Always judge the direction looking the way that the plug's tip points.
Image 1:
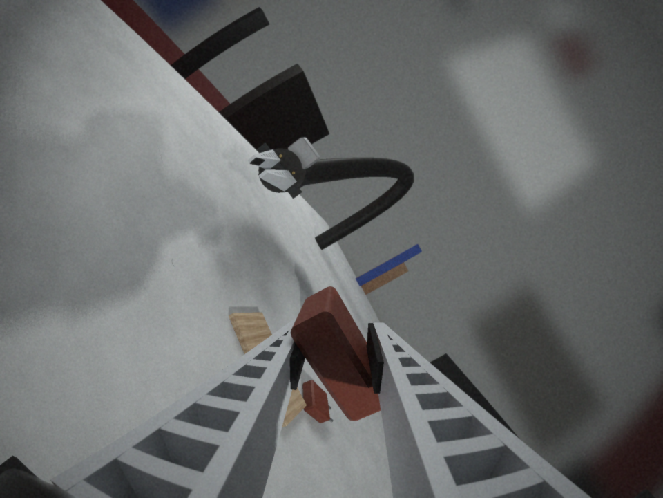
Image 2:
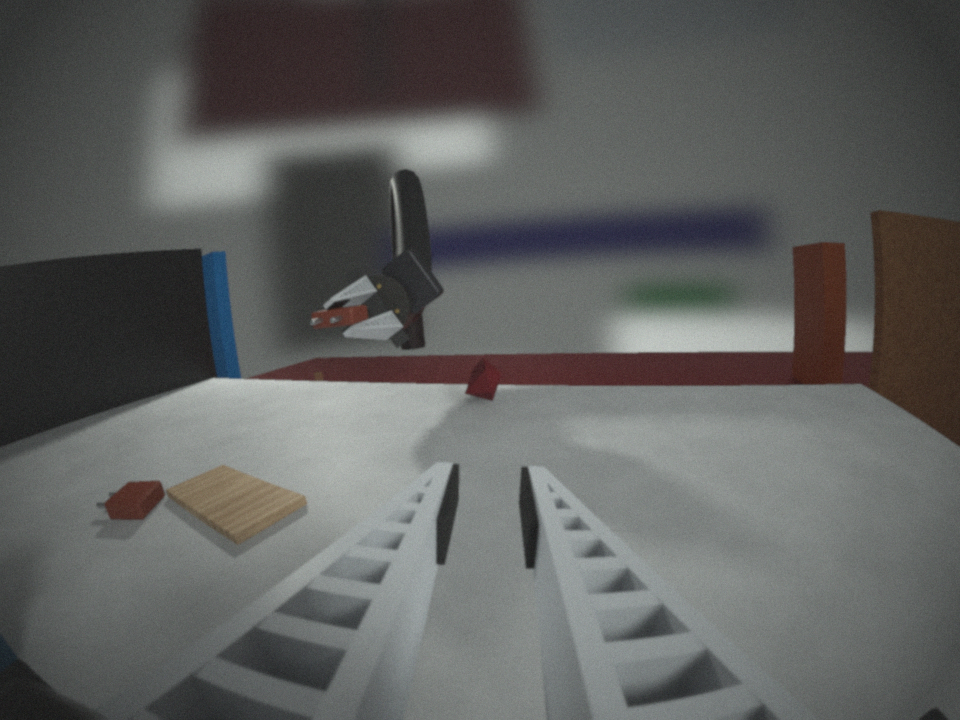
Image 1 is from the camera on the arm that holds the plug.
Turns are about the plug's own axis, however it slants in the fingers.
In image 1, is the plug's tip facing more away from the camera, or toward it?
Away
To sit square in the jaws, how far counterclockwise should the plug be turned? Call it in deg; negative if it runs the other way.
-31.4
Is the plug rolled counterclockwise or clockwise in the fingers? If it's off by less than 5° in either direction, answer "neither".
Counterclockwise
